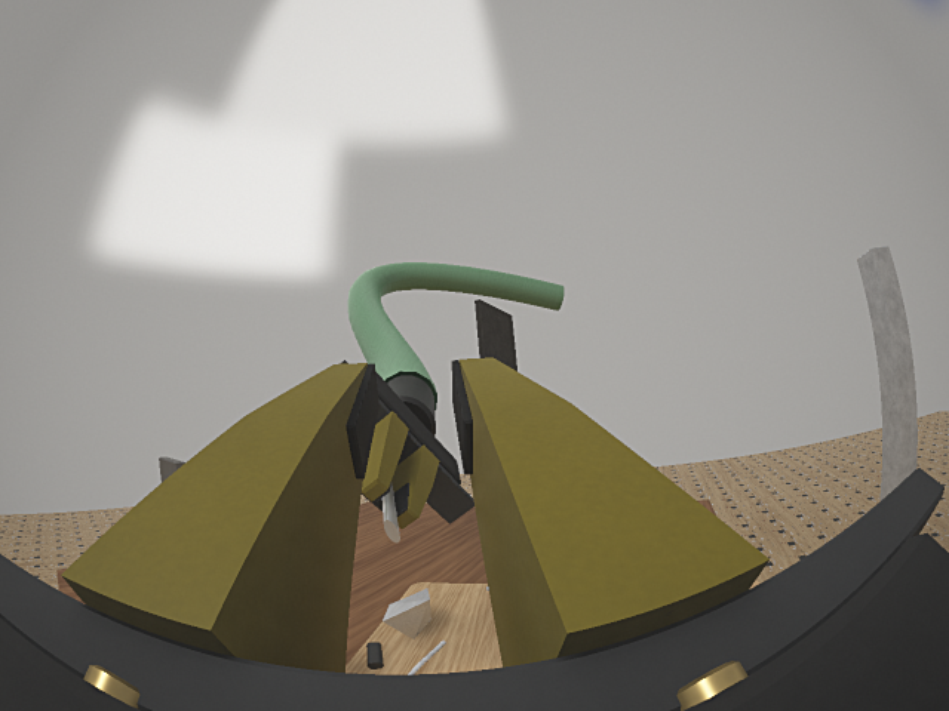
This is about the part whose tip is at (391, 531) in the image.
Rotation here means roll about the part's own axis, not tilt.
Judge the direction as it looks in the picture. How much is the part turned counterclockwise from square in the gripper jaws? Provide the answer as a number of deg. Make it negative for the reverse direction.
-19
